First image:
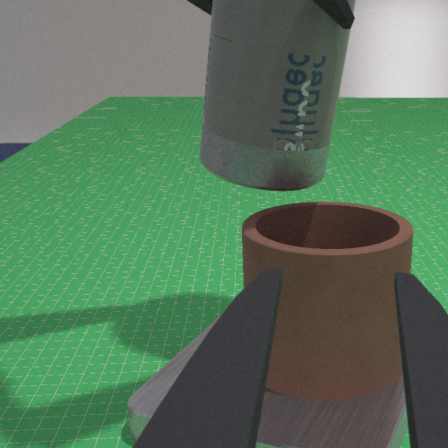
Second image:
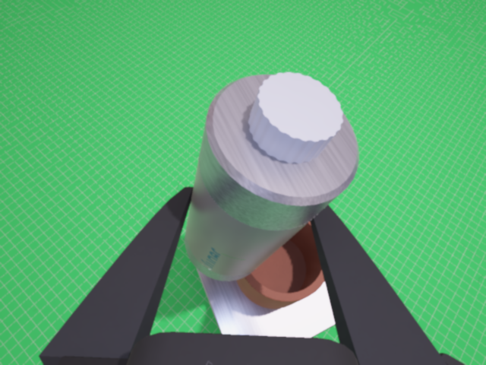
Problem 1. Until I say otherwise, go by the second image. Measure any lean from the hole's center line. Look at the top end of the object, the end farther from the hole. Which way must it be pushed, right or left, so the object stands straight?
Left

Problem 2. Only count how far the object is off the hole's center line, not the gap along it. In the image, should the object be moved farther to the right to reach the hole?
Yes

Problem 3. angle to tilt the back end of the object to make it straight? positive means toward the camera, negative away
+5°

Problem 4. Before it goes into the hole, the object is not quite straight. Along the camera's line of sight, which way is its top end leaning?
Away from the camera

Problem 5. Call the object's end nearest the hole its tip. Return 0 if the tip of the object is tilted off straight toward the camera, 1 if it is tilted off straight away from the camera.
0
